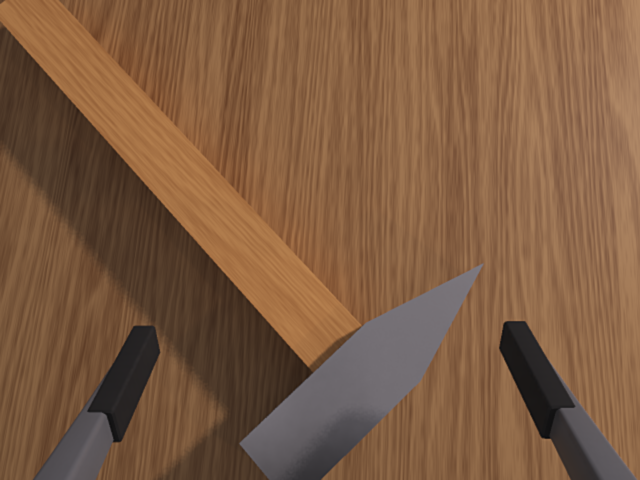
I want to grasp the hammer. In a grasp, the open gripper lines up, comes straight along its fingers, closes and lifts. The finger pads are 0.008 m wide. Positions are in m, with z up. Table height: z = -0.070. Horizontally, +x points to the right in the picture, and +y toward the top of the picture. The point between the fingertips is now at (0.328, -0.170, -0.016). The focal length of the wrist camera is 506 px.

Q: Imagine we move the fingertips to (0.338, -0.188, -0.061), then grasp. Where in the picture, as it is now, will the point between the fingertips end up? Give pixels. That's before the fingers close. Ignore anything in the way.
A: (352, 386)

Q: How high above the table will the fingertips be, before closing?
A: 0.009 m

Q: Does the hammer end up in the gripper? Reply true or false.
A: true

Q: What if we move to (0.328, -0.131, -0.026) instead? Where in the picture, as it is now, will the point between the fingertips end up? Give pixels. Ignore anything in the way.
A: (328, 223)

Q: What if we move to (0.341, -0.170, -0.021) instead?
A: (369, 337)

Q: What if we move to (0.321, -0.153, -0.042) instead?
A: (307, 290)

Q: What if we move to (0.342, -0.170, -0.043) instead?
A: (364, 339)

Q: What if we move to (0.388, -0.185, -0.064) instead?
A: (480, 379)

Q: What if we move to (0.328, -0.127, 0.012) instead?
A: (328, 176)

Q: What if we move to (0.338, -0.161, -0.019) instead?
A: (358, 306)
